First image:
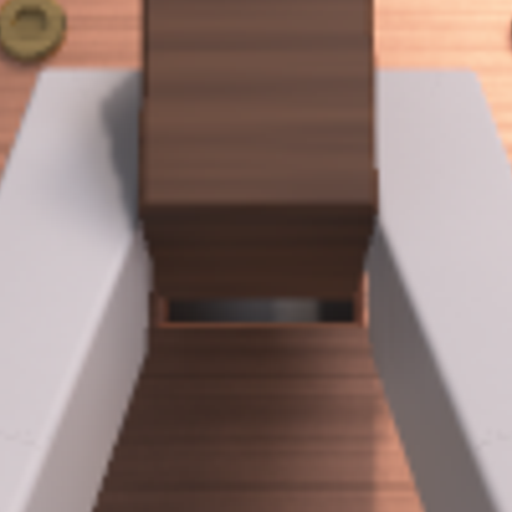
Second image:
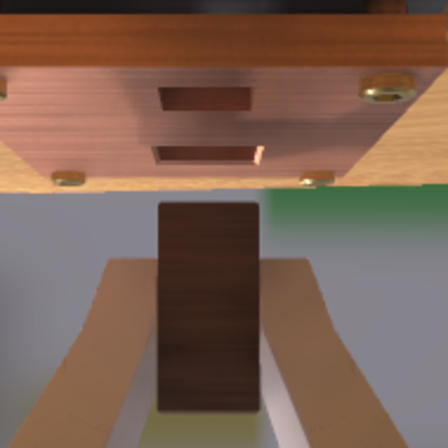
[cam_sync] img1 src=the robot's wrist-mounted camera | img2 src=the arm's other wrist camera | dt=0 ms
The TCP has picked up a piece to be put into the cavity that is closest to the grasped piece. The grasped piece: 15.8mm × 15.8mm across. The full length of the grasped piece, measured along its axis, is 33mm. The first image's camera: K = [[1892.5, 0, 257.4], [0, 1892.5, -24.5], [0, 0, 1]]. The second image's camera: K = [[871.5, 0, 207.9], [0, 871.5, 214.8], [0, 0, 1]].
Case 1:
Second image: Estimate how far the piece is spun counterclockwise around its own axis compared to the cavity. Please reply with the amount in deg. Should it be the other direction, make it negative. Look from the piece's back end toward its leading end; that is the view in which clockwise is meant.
0
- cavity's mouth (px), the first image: (260, 225)
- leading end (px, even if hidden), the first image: (257, 205)
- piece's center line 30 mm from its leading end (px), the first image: (257, 105)
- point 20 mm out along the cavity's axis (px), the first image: (260, 169)
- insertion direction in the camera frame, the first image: [0.00, 0.34, 0.94]
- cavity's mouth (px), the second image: (207, 156)
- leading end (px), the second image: (208, 207)
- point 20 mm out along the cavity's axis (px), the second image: (207, 275)
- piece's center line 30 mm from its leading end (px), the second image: (208, 391)
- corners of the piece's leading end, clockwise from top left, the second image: (161, 201), (255, 201), (250, 212), (165, 212)
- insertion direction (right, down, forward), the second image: [0.00, -0.99, 0.12]
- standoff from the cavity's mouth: 9 mm
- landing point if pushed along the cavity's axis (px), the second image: (208, 155)
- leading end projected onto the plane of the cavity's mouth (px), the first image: (257, 228)
